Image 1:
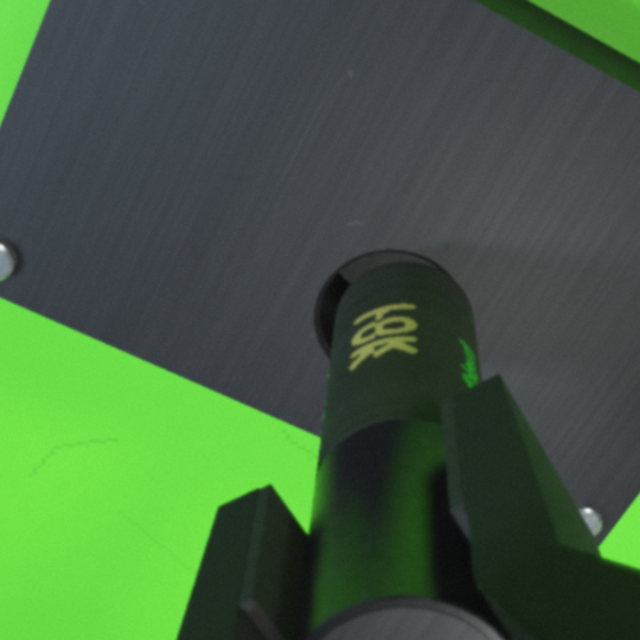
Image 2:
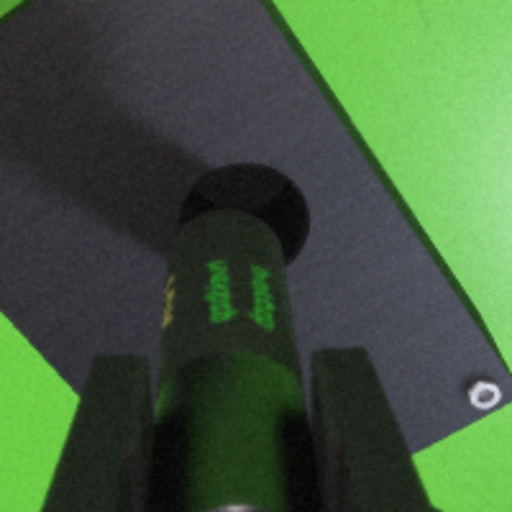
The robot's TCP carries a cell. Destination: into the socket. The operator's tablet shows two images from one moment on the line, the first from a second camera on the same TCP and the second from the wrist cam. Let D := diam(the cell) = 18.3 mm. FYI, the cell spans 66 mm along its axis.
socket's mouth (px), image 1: [390, 319]
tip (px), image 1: [404, 323]
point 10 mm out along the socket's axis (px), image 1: [391, 354]
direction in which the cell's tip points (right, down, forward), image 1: [0.00, -0.42, 0.91]
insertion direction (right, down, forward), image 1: [-0.02, -0.43, 0.90]
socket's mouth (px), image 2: [244, 223]
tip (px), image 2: [225, 260]
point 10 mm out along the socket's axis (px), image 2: [246, 250]
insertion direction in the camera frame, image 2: [-0.01, -0.42, 0.91]
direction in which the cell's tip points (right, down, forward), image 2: [-0.02, -0.45, 0.89]
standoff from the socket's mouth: 9 mm
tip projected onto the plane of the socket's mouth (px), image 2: [224, 237]
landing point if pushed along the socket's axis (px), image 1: [403, 295]
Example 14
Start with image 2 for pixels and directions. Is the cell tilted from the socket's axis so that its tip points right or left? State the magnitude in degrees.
0 degrees
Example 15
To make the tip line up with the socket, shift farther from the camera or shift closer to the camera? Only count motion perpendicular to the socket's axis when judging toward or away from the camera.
closer
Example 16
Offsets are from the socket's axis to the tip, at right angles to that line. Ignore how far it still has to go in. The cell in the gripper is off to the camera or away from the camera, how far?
Away from the camera, 2 mm.
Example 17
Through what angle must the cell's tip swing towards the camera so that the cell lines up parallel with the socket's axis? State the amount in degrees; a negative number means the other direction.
-1
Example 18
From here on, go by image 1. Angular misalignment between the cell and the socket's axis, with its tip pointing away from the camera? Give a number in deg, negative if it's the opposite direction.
1
